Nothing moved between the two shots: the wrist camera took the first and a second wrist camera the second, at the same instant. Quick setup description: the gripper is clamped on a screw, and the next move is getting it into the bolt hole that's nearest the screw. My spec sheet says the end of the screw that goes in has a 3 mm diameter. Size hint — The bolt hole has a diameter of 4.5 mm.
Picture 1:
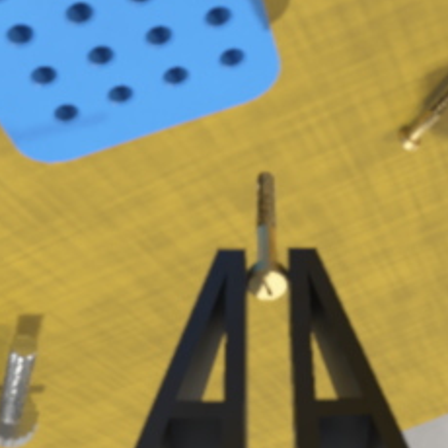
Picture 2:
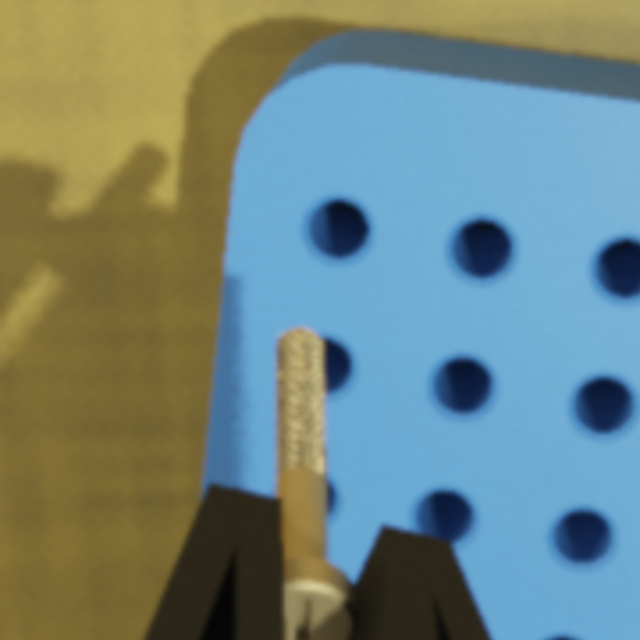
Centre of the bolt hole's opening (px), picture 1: (232, 59)
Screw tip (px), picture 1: (265, 178)
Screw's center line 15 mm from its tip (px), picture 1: (266, 238)
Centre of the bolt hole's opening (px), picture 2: (338, 230)
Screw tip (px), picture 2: (299, 345)
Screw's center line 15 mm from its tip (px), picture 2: (301, 502)
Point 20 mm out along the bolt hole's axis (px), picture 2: (309, 301)
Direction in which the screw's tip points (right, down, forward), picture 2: [-0.04, -0.62, 0.79]
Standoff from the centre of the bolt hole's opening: 27.9 mm
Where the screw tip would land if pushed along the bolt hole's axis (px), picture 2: (341, 240)
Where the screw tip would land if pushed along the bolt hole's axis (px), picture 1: (230, 57)

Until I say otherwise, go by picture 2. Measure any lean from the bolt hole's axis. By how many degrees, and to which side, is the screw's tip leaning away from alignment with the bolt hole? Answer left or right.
6 degrees, left

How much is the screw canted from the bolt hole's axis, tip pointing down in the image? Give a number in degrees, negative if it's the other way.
-20

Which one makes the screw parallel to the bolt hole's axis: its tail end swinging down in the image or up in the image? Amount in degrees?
20° up

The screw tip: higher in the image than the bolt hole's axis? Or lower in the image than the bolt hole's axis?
Lower

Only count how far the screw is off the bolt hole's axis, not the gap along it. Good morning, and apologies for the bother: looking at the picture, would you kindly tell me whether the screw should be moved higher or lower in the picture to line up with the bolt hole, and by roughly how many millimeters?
Higher, by 0.7 mm
